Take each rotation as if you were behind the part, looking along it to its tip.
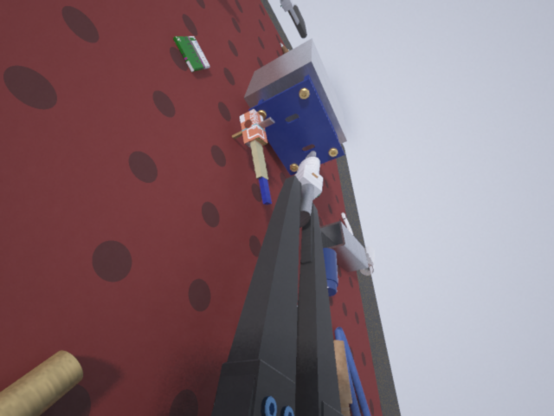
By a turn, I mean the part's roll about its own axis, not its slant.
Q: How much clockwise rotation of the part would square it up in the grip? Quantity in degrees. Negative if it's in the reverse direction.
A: 24
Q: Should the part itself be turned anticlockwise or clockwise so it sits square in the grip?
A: clockwise
